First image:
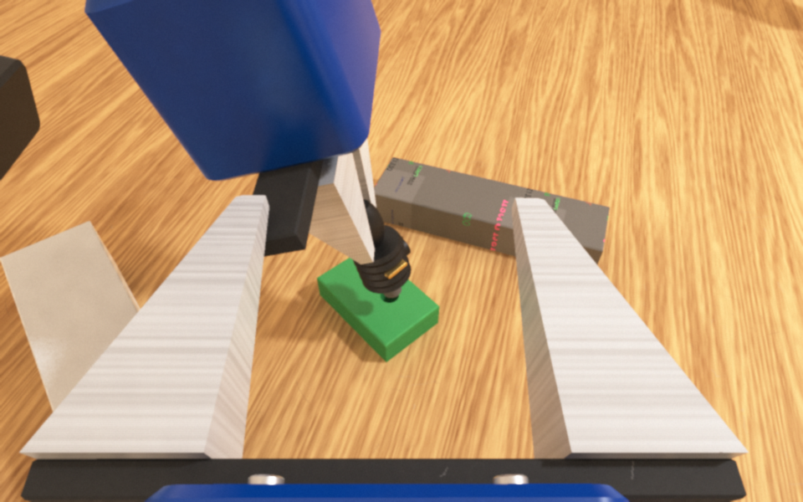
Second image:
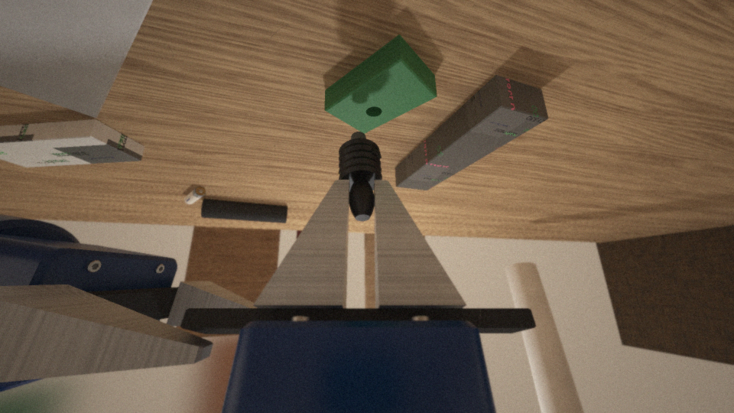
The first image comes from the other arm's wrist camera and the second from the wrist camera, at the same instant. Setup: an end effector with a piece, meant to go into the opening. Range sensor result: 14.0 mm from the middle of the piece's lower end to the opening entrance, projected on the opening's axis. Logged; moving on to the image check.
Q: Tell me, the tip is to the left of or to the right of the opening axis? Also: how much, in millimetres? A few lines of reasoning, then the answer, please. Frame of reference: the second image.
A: Tip at (358, 136), opening at (373, 111)
Gap along the axis ≈ 14.0 mm
Pushed straight in, it lands at (358, 114)
Its miss has a component of 15.6 px to the left
Scale that way ≈ 1.84 px/mm
Offset = 15.6 / 1.84 = 8.5 mm
Answer: left, 8.5 mm
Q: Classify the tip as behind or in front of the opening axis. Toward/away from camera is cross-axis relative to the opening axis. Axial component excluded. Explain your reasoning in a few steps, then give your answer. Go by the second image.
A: The second image: tip at (358, 136), opening at (373, 111)
The first image: tip at (392, 290), opening at (389, 295)
Let g be the gap along the axis, d the offset away from the second image's camera, and s the offset to the right in the second image
s ≈ -8.5 mm
In the second image it looks 12.2 mm out along the axis: 0.81 g + 0.59 d + 0.02 s = 12.2
In the first image it looks 1.4 mm across the axis (right is positive): 1.0 d + 0.04 s = 1.4
Solving: g = 14.0 mm, d = 1.7 mm
Answer: behind
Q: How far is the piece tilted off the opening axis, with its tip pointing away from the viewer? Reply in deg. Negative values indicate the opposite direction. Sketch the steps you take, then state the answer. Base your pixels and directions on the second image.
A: Tip at (358, 136)
30 mm back along its center line: (360, 183)
If it were straight, that would be at (358, 190)
The difference has a component of 4.9 px toward the viewer
At about 0.73 px/mm, that's 4.9 / 0.73 = 6.7 mm
Its back end leans asin(6.7 / 30) = 13° that way, so its tip points away from the viewer
Answer: 13
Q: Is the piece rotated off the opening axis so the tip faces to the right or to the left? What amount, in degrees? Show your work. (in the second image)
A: Tip at (358, 136)
30 mm back along its center line: (360, 183)
If it were straight, that would be at (358, 190)
The difference has a component of 2.6 px to the right
At about 2.05 px/mm, that's 2.6 / 2.05 = 1.3 mm
Its back end leans asin(1.3 / 30) = 2° that way, so its tip points to the left
Answer: left, 2°
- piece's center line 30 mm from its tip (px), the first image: (374, 241)
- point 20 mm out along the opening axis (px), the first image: (388, 266)
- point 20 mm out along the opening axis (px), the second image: (374, 144)
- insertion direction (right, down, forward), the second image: [-0.01, -0.96, 0.28]
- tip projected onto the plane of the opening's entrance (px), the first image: (393, 310)
